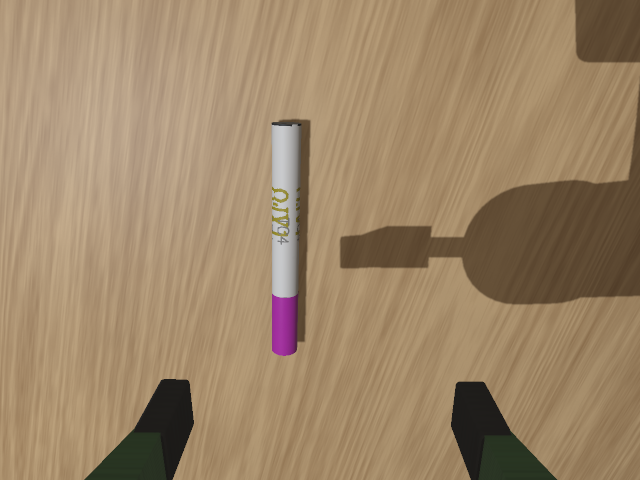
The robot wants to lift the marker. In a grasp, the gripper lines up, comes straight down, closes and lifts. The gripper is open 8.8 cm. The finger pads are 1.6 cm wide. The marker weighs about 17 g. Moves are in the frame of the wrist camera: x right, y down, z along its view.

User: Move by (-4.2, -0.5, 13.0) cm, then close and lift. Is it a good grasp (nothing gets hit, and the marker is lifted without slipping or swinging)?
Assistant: Yes

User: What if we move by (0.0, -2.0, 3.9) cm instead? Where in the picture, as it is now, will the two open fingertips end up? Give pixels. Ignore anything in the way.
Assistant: (218, 321) and (425, 323)

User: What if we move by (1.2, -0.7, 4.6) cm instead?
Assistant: (248, 349) and (449, 350)

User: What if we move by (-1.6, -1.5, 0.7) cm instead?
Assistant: (153, 353) and (401, 355)

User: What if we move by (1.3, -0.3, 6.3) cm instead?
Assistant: (256, 349) and (440, 350)

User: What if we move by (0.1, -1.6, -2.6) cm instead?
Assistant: (170, 380) and (485, 382)

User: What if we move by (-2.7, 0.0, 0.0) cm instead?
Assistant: (112, 402) and (372, 404)

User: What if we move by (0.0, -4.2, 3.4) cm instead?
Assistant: (215, 270) and (428, 271)
